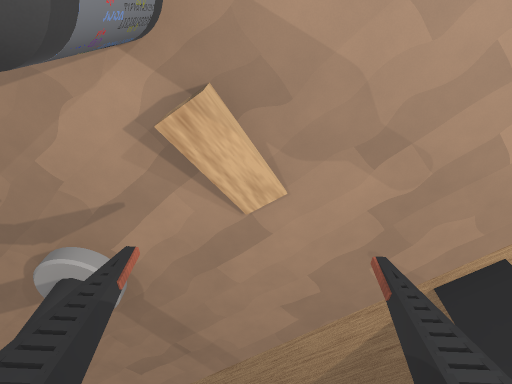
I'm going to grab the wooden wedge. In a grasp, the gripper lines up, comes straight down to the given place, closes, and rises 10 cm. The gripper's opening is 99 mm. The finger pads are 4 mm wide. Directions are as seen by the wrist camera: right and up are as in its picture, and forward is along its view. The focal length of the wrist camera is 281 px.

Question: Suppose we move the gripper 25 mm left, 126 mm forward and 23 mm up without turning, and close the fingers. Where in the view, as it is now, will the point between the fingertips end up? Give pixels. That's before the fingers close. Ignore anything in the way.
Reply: (227, 196)

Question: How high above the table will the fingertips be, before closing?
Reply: 5 mm

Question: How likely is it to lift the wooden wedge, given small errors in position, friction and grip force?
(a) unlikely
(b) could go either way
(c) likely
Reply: a
